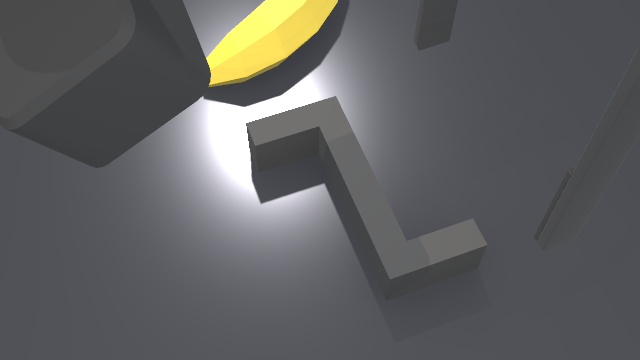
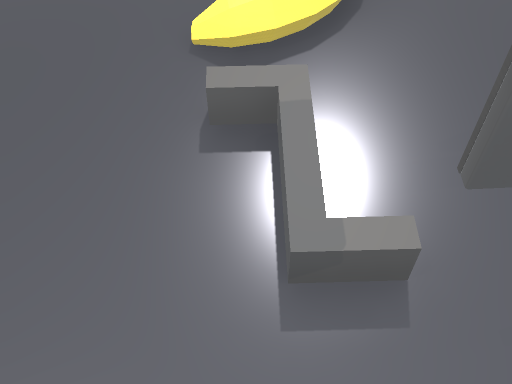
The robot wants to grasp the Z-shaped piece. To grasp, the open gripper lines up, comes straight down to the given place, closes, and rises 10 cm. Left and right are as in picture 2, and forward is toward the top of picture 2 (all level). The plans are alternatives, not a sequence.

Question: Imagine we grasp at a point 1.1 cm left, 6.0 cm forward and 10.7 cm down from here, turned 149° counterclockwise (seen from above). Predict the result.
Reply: A finger hits the Z-shaped piece on the way in.

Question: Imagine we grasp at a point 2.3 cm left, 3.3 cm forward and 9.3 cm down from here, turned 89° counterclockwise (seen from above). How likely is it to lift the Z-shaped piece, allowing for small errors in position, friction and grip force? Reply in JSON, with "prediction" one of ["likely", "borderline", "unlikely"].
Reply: {"prediction": "borderline"}

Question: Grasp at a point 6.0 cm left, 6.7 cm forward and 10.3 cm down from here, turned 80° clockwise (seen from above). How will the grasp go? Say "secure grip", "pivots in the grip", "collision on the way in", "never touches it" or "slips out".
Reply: collision on the way in

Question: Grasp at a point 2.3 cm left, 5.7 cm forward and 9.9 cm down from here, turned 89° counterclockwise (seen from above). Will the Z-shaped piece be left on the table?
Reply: No

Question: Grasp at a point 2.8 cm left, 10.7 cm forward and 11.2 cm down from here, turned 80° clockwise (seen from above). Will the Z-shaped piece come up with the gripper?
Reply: No.

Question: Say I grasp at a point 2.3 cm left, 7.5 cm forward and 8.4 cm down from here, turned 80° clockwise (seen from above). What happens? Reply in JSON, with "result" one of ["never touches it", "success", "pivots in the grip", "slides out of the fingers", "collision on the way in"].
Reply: {"result": "never touches it"}

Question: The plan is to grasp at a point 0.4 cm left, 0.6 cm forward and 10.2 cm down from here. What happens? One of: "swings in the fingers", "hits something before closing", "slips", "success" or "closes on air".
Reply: success

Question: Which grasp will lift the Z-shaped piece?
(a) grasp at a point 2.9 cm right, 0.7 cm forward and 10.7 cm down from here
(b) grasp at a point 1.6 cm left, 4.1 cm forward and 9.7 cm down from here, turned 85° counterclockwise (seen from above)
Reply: (b)
